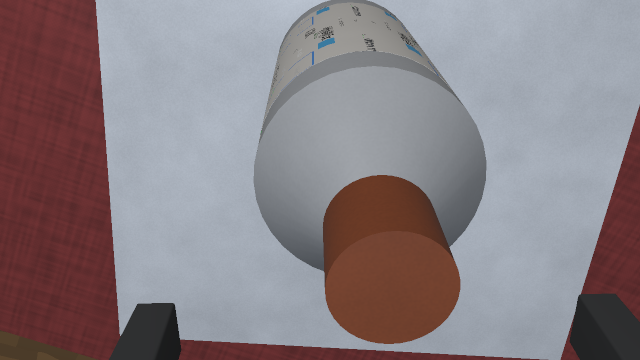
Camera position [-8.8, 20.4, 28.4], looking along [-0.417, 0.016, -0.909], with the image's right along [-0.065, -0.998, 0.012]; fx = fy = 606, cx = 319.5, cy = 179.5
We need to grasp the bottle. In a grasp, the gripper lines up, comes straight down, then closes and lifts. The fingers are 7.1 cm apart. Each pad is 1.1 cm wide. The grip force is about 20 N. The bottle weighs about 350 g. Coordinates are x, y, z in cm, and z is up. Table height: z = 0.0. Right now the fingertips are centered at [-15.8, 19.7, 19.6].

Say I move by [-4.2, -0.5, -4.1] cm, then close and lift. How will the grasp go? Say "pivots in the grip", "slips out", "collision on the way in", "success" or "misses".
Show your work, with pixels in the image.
Open fingertips: [252, 355] and [516, 350]
Their height above the table: 15.5 cm
Way in: clear.
Between the pads: nothing. They close 1.8 cm to the side of it.
Answer: misses

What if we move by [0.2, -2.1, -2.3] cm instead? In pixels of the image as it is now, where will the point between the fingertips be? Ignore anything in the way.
[463, 241]

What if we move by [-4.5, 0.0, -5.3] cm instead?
[362, 331]

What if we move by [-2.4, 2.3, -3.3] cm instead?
[272, 324]

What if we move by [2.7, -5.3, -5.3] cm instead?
[574, 77]
